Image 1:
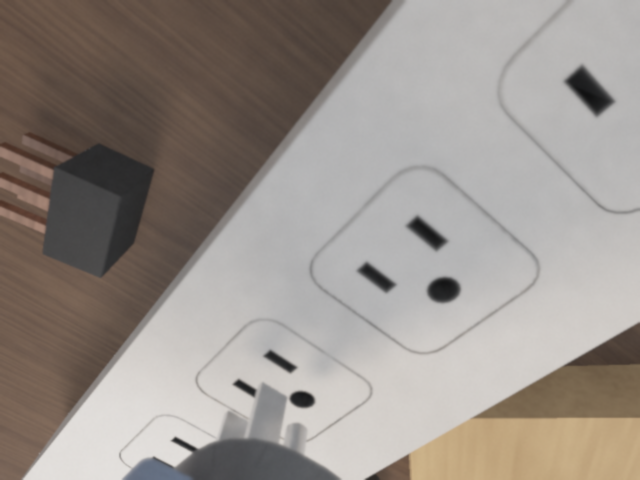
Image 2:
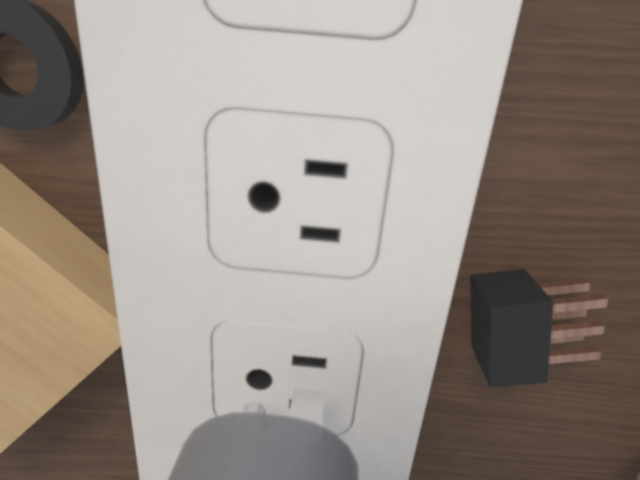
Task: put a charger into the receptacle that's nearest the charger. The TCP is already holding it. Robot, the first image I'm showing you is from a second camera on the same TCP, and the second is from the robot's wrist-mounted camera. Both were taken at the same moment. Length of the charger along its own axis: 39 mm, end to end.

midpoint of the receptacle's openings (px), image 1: (282, 387)
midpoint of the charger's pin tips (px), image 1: (275, 415)
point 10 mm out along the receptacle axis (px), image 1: (273, 425)
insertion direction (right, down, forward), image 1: [0.10, -0.50, 0.86]
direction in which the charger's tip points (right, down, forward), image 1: [0.09, -0.52, 0.85]
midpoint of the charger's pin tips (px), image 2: (282, 411)
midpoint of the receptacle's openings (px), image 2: (284, 382)
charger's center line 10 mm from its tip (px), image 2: (274, 452)
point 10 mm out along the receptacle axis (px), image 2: (278, 416)
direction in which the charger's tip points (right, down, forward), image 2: [0.06, -0.38, 0.92]
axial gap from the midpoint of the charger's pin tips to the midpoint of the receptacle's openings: 8.0 mm
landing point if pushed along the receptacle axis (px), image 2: (287, 384)
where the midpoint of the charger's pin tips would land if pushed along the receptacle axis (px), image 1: (282, 384)
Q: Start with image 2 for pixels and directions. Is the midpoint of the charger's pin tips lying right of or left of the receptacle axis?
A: right
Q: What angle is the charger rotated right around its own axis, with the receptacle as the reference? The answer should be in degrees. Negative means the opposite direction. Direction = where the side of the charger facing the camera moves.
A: 0
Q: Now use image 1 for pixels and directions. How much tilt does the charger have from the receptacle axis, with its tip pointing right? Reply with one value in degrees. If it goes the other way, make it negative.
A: 0
